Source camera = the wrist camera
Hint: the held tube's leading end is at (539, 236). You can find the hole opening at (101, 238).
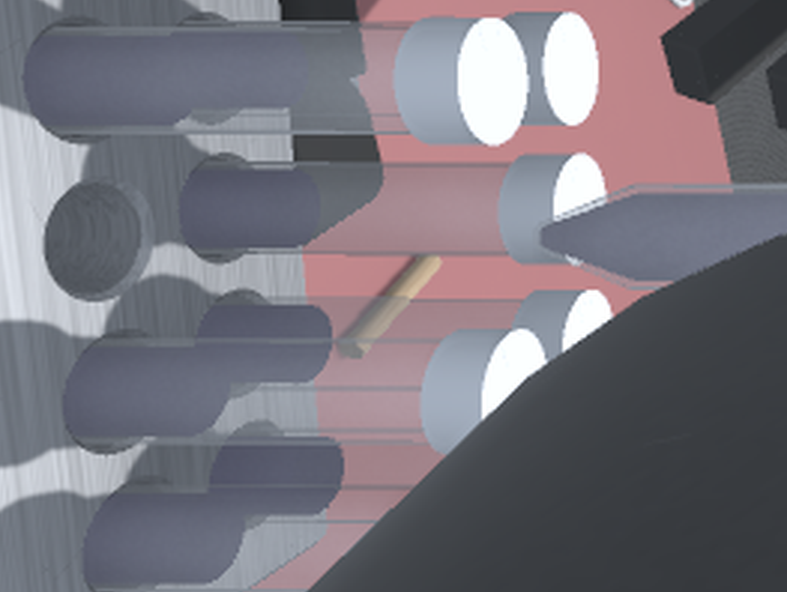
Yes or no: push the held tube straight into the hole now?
Yes. It's lined up and straight, so push it straight in.
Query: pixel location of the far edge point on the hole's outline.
(148, 238)
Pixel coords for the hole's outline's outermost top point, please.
(106, 183)
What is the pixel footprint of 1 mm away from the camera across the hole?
6.7
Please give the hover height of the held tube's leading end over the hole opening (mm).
57.2 mm
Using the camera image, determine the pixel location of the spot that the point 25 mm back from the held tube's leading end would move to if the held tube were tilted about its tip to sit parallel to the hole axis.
(729, 237)
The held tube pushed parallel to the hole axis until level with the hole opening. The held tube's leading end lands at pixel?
(102, 236)
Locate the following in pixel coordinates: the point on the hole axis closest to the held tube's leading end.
(538, 239)
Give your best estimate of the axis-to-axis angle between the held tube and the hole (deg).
0.2 degrees
